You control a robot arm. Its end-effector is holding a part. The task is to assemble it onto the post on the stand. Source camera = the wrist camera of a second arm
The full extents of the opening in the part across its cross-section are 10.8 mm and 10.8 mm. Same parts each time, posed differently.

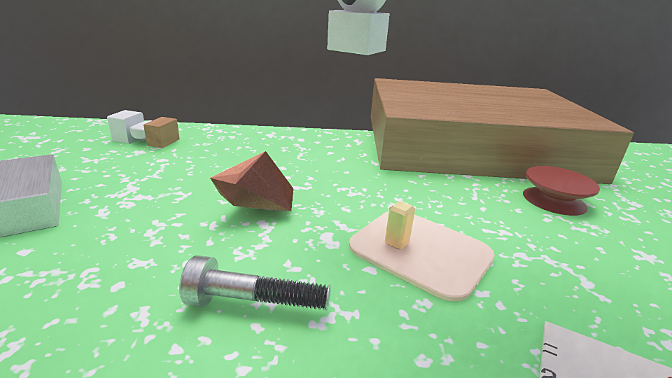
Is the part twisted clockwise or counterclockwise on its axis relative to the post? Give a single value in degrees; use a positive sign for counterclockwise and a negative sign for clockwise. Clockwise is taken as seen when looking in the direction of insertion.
9

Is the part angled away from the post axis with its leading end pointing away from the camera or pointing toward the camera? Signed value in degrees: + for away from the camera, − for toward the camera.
0

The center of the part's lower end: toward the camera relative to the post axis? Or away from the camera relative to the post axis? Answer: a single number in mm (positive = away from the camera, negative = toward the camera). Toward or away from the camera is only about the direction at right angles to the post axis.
18.1

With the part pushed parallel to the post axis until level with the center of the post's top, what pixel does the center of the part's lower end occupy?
(346, 182)

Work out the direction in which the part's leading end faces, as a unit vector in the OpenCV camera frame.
[-0.06, 0.89, 0.46]

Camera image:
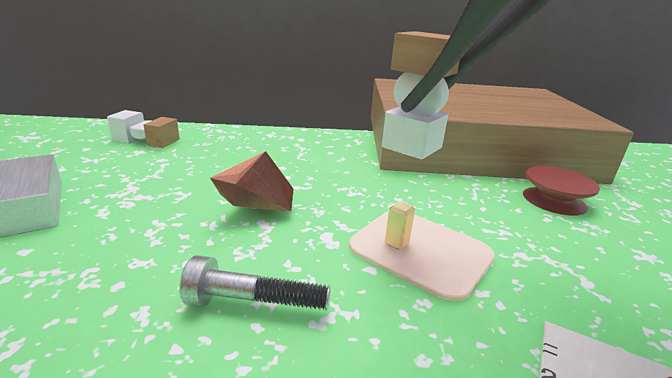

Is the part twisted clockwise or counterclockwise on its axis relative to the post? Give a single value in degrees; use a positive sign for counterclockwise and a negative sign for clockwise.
0

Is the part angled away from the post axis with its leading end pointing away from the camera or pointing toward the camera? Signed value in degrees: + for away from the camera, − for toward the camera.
0

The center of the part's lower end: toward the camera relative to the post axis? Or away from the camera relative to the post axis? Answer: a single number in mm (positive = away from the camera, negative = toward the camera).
0.0

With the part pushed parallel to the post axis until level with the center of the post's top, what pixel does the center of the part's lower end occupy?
(402, 205)

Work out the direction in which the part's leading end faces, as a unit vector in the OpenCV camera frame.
[-0.06, 0.89, 0.46]

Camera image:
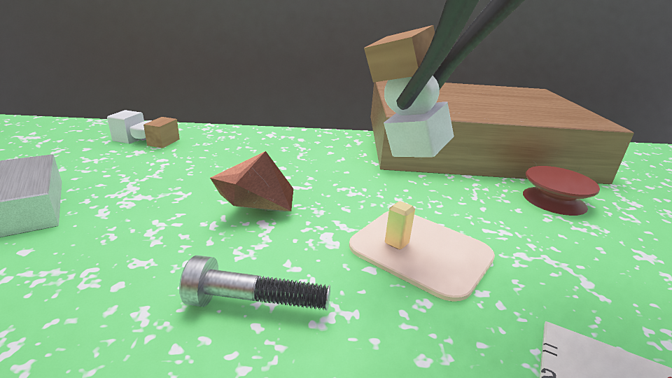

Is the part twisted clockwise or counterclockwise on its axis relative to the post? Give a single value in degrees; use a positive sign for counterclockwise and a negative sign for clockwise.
-1

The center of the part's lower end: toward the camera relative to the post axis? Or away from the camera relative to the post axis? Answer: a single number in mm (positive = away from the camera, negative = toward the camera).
-2.7

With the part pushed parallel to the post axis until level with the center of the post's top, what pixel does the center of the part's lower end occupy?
(412, 210)

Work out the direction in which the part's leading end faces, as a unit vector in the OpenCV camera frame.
[0.30, 0.86, 0.41]

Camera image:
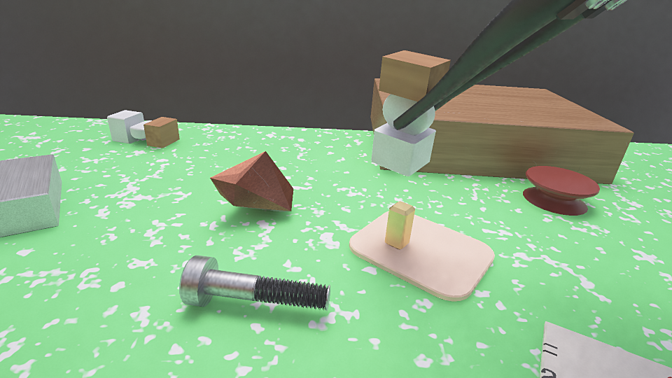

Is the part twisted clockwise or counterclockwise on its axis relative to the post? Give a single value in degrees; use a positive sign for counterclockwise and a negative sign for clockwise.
-1

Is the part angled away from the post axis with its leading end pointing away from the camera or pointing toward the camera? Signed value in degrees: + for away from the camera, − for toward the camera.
5

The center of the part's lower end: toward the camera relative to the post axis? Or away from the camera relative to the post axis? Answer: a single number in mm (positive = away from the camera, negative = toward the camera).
2.4

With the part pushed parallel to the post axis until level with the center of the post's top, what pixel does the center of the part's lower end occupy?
(394, 202)

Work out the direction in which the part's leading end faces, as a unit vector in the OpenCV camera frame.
[-0.05, 0.84, 0.54]

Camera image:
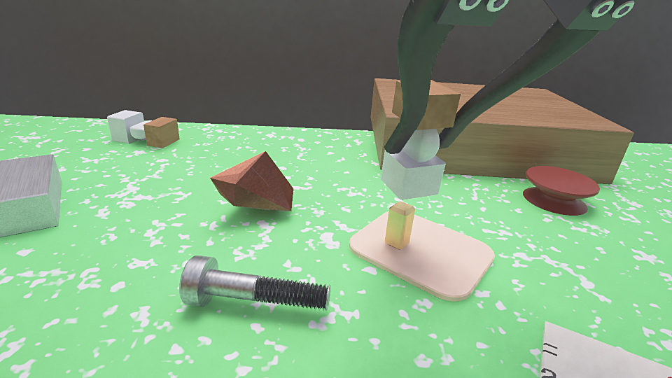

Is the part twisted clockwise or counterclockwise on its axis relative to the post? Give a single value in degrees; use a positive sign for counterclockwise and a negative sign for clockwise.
-31

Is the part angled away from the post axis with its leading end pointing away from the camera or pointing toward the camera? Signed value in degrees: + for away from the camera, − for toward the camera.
2

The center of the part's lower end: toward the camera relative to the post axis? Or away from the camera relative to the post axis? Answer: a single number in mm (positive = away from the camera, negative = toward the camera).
-0.6

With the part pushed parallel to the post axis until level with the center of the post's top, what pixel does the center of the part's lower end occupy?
(405, 206)

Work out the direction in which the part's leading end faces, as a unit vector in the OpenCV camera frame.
[-0.07, 0.86, 0.50]

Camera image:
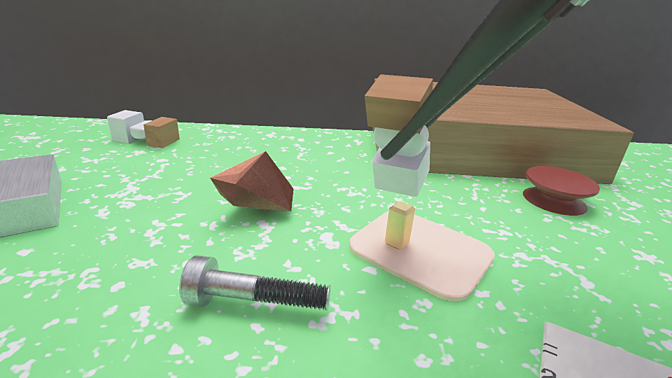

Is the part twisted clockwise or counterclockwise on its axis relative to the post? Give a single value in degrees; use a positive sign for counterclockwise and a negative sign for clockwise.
12

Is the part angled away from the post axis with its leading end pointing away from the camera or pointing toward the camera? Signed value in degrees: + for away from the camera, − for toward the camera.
18

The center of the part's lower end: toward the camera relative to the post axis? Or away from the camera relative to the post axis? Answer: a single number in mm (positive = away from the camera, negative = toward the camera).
-1.2

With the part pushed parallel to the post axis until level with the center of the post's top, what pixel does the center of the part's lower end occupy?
(398, 206)

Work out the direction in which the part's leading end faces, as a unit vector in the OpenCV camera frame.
[0.14, 0.73, 0.67]

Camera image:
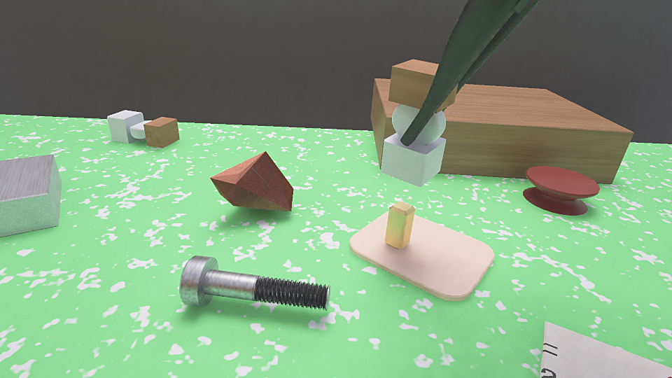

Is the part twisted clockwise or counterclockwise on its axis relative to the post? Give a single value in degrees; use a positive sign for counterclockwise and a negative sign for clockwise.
0

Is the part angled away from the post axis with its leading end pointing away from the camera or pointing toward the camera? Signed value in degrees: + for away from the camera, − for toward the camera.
5

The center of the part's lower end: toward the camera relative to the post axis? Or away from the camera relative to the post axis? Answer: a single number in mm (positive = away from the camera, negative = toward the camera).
-1.3

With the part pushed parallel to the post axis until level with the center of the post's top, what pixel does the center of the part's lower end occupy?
(404, 207)

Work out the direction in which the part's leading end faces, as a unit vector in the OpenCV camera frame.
[-0.03, 0.85, 0.53]

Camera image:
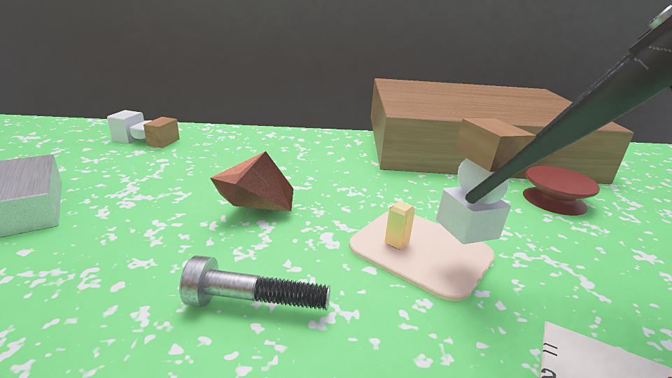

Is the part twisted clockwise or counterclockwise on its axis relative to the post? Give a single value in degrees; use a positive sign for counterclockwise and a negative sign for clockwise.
-31

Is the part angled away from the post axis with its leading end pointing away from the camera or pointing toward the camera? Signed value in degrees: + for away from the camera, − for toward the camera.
-2

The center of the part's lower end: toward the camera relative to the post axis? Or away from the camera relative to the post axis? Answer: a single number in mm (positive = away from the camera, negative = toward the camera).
-9.8

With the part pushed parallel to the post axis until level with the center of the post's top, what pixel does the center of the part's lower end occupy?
(466, 230)

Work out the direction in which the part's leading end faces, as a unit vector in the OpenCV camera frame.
[-0.11, 0.89, 0.44]
